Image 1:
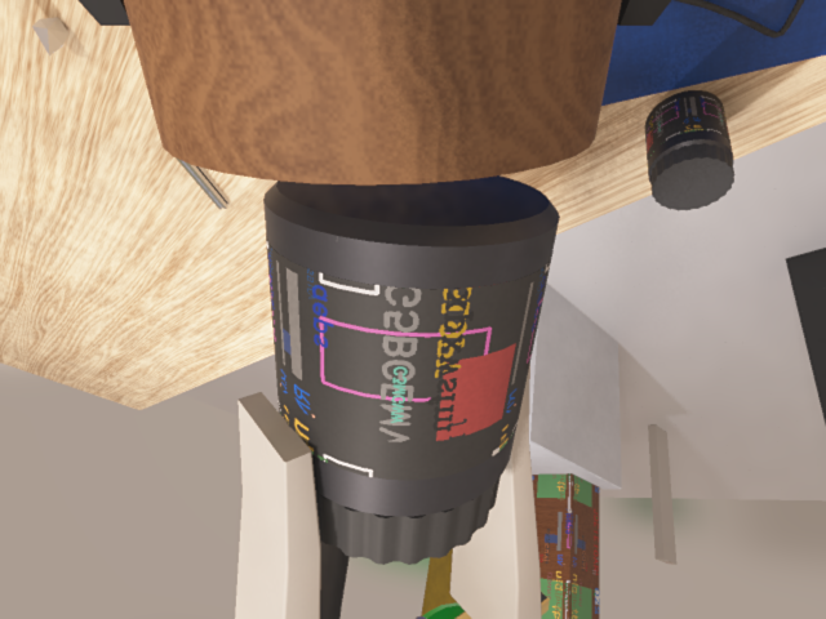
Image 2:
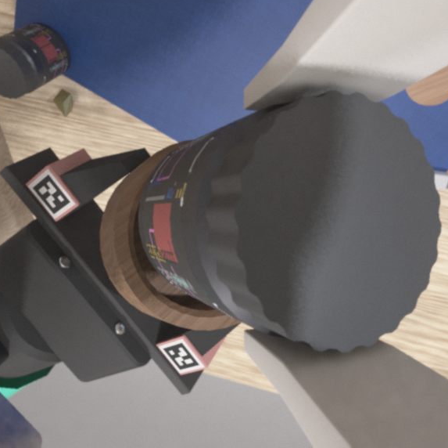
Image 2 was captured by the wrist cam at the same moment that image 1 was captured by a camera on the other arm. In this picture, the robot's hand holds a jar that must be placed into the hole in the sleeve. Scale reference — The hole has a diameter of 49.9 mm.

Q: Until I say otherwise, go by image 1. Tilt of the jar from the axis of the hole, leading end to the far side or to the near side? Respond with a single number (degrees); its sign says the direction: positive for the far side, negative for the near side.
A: 5

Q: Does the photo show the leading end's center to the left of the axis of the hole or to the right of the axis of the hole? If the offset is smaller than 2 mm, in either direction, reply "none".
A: right

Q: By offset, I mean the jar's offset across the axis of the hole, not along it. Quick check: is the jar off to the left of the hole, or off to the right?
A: It's off to the right.

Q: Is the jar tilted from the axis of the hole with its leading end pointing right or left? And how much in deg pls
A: right, 4°
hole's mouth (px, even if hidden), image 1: (382, 123)
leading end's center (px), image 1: (413, 186)
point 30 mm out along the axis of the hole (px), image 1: (388, 293)
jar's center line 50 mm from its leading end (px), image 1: (398, 425)
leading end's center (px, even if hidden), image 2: (216, 217)
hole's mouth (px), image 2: (212, 232)
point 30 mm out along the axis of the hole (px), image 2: (257, 225)
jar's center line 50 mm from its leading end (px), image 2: (310, 220)
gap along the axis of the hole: 9.8 mm
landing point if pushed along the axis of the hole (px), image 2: (204, 220)
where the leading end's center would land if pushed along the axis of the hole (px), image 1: (413, 123)
